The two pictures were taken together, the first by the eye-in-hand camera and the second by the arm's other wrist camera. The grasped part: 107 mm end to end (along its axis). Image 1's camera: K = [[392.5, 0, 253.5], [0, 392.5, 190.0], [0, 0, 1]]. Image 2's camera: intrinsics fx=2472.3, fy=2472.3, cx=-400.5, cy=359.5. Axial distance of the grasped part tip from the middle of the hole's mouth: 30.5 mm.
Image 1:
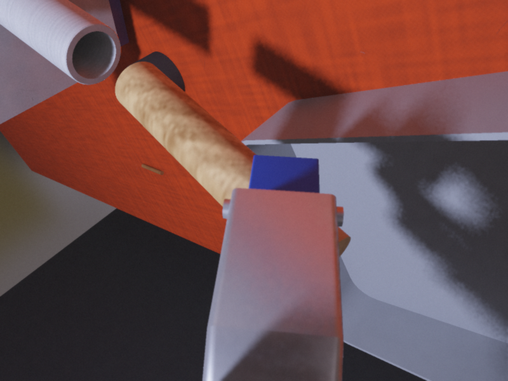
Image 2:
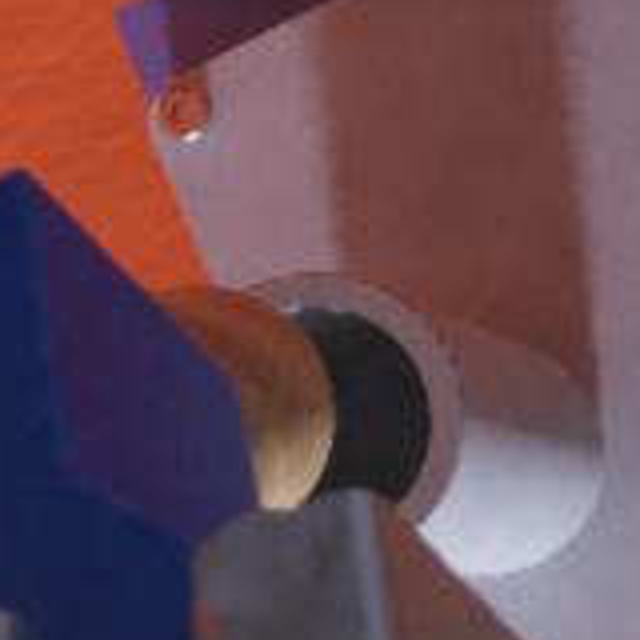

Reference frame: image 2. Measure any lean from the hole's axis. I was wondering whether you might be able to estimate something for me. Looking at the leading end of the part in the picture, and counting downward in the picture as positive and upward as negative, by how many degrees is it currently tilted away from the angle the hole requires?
-8°
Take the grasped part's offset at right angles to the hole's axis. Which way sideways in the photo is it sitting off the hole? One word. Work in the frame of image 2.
left
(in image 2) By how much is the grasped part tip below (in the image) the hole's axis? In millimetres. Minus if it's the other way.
0.7
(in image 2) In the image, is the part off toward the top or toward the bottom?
Bottom
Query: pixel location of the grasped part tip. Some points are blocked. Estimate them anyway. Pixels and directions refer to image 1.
(138, 85)
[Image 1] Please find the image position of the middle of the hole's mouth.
(95, 55)
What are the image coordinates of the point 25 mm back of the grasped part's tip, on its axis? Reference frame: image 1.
(172, 117)
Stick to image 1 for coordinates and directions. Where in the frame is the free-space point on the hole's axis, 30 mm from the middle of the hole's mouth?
(138, 86)
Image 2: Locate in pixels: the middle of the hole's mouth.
(309, 423)
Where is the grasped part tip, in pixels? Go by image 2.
(202, 413)
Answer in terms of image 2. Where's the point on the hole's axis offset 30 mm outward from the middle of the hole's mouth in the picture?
(215, 405)
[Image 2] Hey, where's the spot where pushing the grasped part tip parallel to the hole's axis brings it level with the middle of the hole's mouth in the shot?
(299, 430)
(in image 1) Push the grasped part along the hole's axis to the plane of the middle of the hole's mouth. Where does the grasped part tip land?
(93, 53)
